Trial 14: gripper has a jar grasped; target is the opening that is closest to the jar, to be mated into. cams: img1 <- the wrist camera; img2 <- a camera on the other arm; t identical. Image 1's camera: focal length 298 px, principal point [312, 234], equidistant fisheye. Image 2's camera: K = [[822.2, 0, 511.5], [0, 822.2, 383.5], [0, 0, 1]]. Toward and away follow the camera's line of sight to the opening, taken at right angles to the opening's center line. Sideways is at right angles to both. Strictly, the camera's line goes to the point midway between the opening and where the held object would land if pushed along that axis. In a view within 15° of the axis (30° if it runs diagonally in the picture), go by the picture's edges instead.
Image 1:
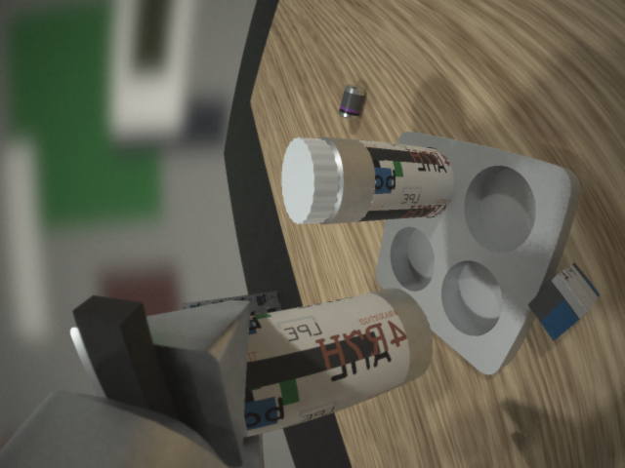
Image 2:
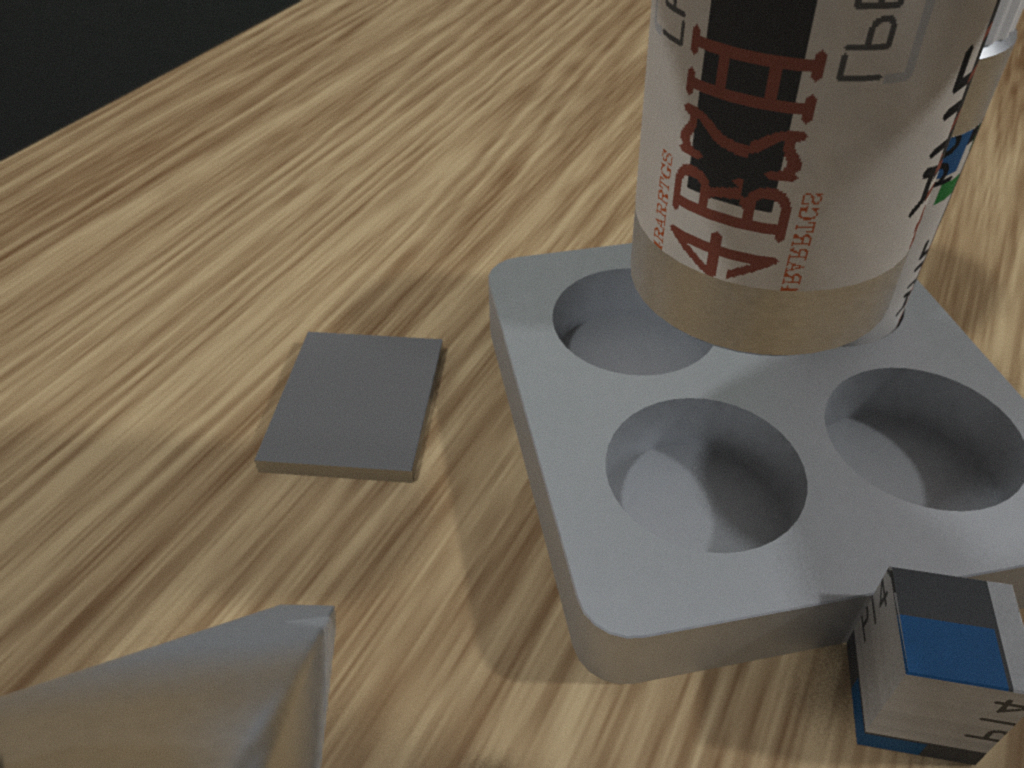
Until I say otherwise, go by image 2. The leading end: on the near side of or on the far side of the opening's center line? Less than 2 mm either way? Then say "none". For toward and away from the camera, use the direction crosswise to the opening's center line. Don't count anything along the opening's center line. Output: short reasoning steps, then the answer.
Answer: Image 2: leading end at [755, 279], opening at [704, 468]
Image 1: leading end at [401, 333], opening at [469, 299]
Let g be the gap along the axis, d the offset away from image 2's camera, and s the offset to the right in image 2
s ≈ 1.0 mm
In image 2 it looks 36.0 mm out along the axis: 0.66 g + 0.75 d = 36.0
In image 1 it looks 4.3 mm across the axis (down is positive): -0.98 d - 0.2 s = 4.3
Solving: g = 59.8 mm, d = -4.6 mm
Answer: Near side
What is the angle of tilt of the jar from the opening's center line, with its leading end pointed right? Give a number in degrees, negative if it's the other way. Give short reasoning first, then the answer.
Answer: Leading end at [755, 279]
30 mm back along its center line: [788, 127]
If it were straight, that would be at [792, 128]
The difference has a component of 4.7 px left
At about 6.52 px/mm, that's 4.7 / 6.52 = 0.7 mm
Its tail end leans asin(0.7 / 30) = 1° that way, so its leading end points right
Answer: 1
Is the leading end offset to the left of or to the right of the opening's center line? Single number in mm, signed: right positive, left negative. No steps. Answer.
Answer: 1.0
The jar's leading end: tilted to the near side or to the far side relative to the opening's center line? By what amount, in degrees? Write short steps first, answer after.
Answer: Leading end at [755, 279]
30 mm back along its center line: [788, 127]
If it were straight, that would be at [792, 128]
The difference has a component of 0.7 px to the far side
At about 2.96 px/mm, that's 0.7 / 2.96 = 0.2 mm
Its tail end leans asin(0.2 / 30) = 0° that way
Answer: 0°
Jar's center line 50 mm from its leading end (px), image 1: [304, 363]
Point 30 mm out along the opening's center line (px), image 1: [438, 311]
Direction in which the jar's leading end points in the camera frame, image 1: [0.91, -0.09, 0.40]
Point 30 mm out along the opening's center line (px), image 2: [726, 379]
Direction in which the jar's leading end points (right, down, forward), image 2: [0.03, 0.72, 0.69]
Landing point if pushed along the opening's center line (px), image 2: [705, 484]
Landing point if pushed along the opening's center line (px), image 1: [474, 304]
